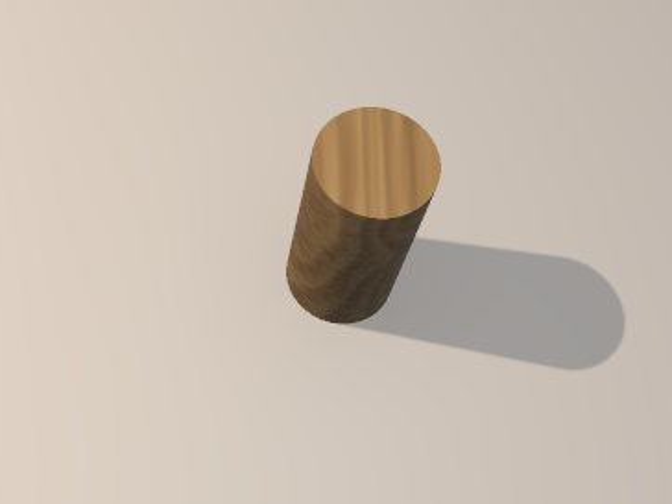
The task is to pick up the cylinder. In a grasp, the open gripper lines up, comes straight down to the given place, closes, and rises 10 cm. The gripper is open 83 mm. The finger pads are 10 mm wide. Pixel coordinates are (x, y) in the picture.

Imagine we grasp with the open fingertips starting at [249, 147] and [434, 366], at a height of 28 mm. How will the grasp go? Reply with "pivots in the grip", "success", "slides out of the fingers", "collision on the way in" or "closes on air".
success
